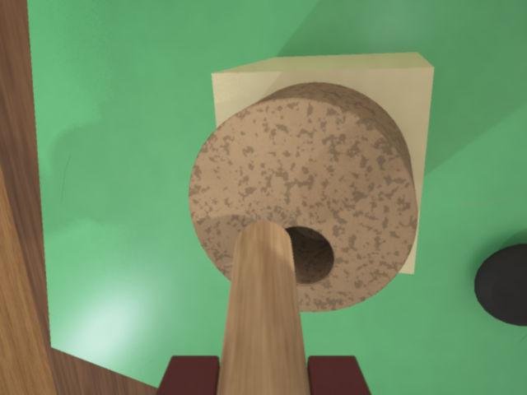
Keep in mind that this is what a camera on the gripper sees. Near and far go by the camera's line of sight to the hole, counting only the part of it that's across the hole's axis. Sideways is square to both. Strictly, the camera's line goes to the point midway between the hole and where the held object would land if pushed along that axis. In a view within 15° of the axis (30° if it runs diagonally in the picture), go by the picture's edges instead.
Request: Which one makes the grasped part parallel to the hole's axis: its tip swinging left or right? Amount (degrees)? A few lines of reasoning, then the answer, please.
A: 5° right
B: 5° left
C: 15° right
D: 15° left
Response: Tip at (263, 246)
50 mm back along its center line: (263, 379)
If it were straight, that would be at (191, 369)
The difference has a component of 69.2 px right
At about 5.32 px/mm, that's 69.2 / 5.32 = 13.0 mm
Its tail end leans asin(13.0 / 50) = 15° that way, so its tip points left
Answer: C
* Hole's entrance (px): (300, 256)
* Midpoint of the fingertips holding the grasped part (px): (263, 374)
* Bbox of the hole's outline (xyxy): [269, 227, 333, 285]
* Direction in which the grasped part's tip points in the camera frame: [0.00, -0.39, 0.92]
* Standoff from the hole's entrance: 9.0 mm
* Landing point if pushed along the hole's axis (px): (271, 232)
